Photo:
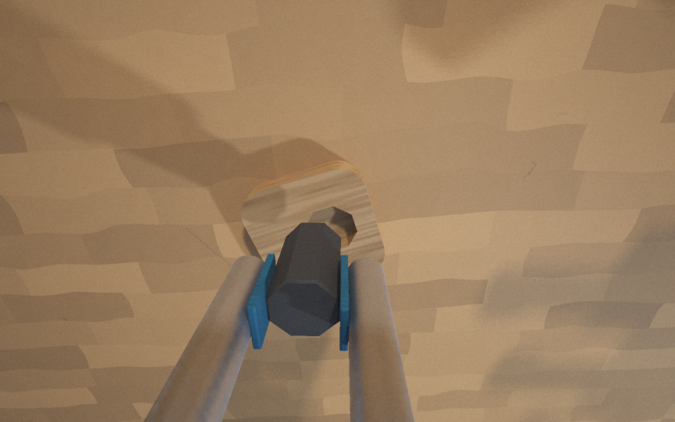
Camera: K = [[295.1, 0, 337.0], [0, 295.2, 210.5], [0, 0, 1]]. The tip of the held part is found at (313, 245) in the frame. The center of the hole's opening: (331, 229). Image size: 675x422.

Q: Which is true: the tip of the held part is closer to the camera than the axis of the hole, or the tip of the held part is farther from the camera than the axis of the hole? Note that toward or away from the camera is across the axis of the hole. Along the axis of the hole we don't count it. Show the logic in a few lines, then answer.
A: Tip at (313, 245), hole at (331, 229)
Gap along the axis ≈ 13.7 mm
Pushed straight in, it lands at (316, 226)
Its miss has a component of 2.0 px closer to the camera
Scale that way ≈ 2.14 px/mm
Offset = 2.0 / 2.14 = 0.9 mm
So: closer
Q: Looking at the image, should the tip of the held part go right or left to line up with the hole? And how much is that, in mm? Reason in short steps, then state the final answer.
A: Tip at (313, 245), hole at (331, 229)
Gap along the axis ≈ 13.7 mm
Pushed straight in, it lands at (316, 226)
Its miss has a component of 15.4 px left
Scale that way ≈ 2.48 px/mm
Offset = 15.4 / 2.48 = 6.2 mm
So: 6.2 mm right
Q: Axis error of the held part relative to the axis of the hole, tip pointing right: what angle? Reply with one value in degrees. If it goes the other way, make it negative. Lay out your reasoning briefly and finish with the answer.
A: Tip at (313, 245)
30 mm back along its center line: (304, 305)
If it were straight, that would be at (307, 307)
The difference has a component of 3.2 px left
At about 3.72 px/mm, that's 3.2 / 3.72 = 0.9 mm
Its tail end leans asin(0.9 / 30) = 2° that way, so its tip points right
So: 2
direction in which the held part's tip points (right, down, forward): [0.02, -0.43, 0.90]
